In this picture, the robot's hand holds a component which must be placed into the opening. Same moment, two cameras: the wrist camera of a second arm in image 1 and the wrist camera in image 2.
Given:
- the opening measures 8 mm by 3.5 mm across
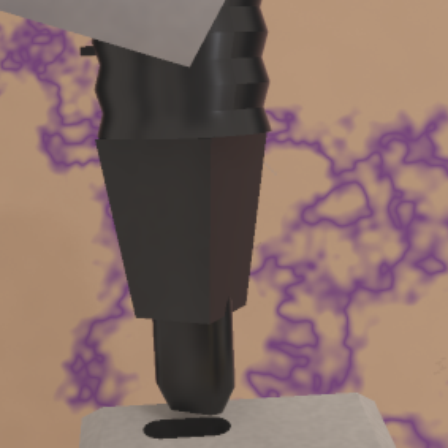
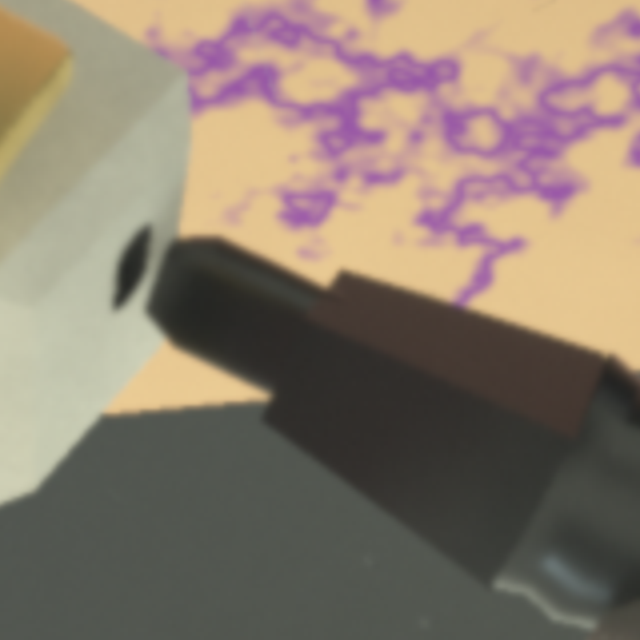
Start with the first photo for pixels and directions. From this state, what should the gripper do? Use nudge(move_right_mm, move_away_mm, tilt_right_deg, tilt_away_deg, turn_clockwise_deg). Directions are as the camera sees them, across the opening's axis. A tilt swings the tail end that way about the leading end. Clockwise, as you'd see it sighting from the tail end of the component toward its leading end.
nudge(-0.9, -1.2, 0, -10, -31)
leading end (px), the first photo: [196, 409]
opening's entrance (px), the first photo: [186, 427]
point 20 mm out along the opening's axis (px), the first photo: [177, 218]
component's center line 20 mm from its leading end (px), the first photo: [185, 191]
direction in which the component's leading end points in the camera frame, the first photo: [0.05, 0.99, 0.15]
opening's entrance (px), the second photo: [132, 268]
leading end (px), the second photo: [159, 274]
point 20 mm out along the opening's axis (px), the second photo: [417, 467]
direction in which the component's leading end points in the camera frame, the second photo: [-0.88, -0.46, 0.11]
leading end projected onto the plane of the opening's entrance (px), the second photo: [143, 263]
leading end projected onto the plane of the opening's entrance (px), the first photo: [196, 420]
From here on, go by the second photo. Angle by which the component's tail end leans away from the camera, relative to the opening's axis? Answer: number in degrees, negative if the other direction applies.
4
